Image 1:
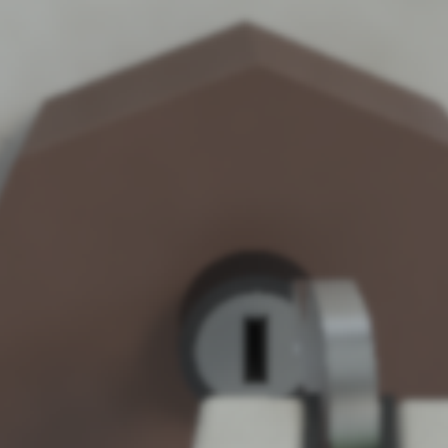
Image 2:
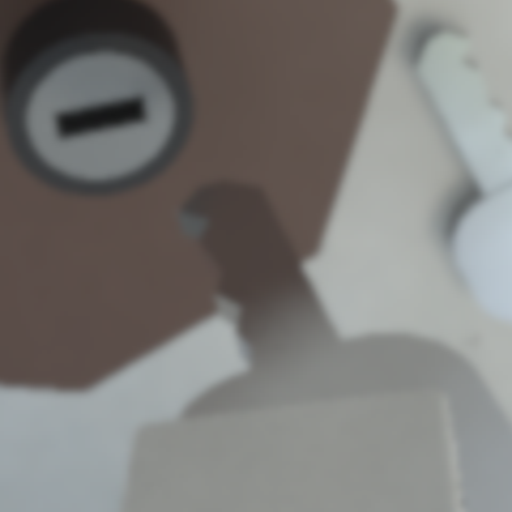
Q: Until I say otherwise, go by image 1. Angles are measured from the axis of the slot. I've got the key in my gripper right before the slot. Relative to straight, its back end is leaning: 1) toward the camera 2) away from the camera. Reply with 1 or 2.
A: 1
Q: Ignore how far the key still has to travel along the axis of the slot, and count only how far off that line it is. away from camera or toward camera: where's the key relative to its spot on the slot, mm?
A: toward camera, 8 mm
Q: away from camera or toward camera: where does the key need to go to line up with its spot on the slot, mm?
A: away from camera, 8 mm
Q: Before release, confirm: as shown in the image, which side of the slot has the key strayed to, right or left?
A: Right
